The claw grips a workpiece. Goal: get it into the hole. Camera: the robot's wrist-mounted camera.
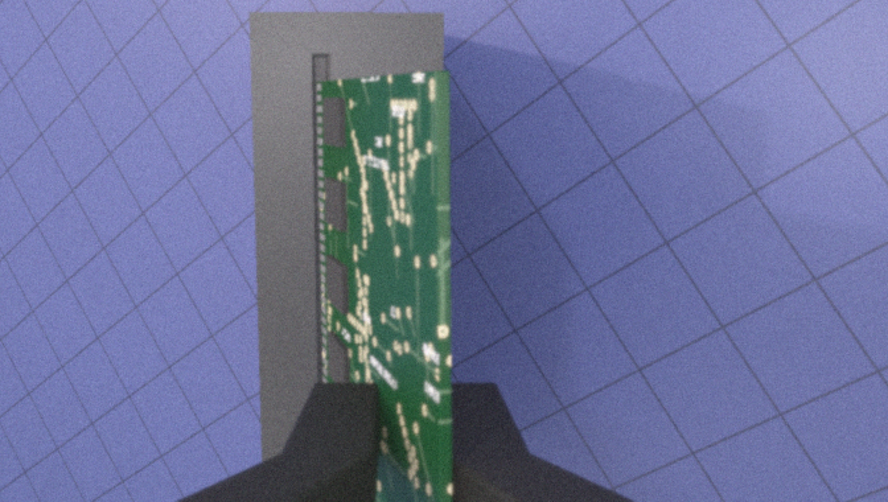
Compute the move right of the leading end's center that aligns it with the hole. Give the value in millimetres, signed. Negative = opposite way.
0
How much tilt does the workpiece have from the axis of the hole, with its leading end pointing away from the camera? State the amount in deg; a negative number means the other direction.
+1
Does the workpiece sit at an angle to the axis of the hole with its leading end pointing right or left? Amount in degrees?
left, 10°
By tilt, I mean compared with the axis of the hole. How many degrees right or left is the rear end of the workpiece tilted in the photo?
10° right.
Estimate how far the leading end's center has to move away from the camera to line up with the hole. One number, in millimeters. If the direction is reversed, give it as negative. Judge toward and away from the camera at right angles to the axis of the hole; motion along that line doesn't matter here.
-4
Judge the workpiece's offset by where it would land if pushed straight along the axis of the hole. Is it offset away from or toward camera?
Away
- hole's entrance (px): (325, 313)
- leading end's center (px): (326, 339)
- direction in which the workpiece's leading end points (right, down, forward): [-0.30, -0.10, 0.95]
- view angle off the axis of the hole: 16°
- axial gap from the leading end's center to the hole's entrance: 4 mm
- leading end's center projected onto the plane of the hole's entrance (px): (325, 333)
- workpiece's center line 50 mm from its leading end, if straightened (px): (339, 453)
